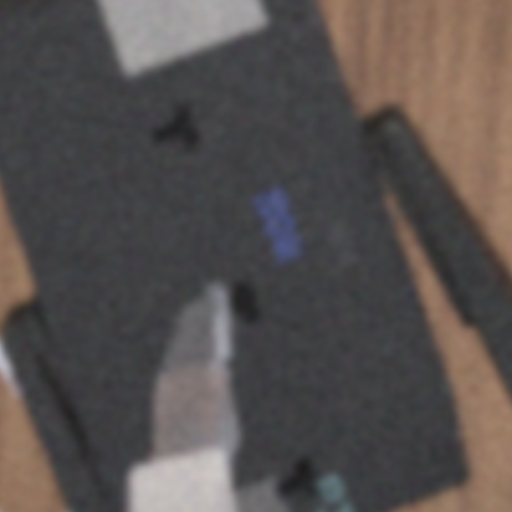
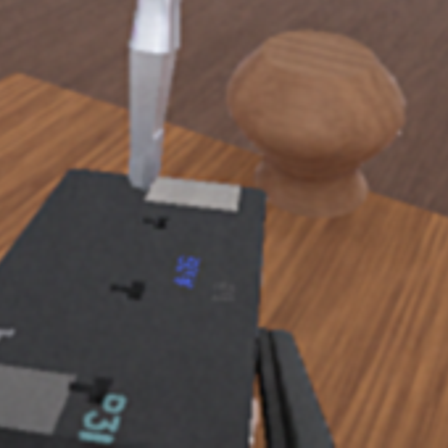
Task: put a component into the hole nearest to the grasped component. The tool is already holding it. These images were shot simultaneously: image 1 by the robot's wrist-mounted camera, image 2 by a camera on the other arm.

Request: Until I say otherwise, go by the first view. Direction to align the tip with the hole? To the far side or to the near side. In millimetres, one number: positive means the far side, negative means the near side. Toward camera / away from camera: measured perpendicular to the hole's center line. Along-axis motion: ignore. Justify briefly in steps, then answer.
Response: The first view: tip at [207, 300], hole at [234, 307]
The second view: tip at [141, 186], hole at [127, 288]
Let g be the gap along the axis, d the offset away from the first view's camera, and s the offset to the right in the first view
s ≈ -3.4 mm
In the first view it looks -0.5 mm out along the axis: 0.47 g + 0.88 d + 0.02 s = -0.5
In the second view it looks 14.8 mm out along the axis: 0.88 g - 0.39 d - 0.27 s = 14.8
Solving: g = 12.6 mm, d = -7.2 mm
Answer: 7.2

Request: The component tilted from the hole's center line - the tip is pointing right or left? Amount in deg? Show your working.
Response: Tip at [207, 300]
30 mm back along its center line: [192, 454]
If it were straight, that would be at [190, 466]
The difference has a component of 1.5 px right
At about 10.41 px/mm, that's 1.5 / 10.41 = 0.1 mm
Its tail end leans asin(0.1 / 30) = 0° that way
Answer: 0 degrees

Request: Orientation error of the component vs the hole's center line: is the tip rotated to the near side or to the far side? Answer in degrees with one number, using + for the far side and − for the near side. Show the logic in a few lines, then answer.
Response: Tip at [207, 300]
30 mm back along its center line: [192, 454]
If it were straight, that would be at [190, 466]
The difference has a component of 12.1 px to the near side
At about 10.56 px/mm, that's 12.1 / 10.56 = 1.1 mm
Its tail end leans asin(1.1 / 30) = 2° that way, so its tip points to the far side
Answer: 2
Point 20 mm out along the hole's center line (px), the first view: [228, 403]
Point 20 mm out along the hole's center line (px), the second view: [136, 159]
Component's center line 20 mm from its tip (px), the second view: [152, 66]
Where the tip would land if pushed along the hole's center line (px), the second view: [136, 262]
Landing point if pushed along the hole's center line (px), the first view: [212, 247]
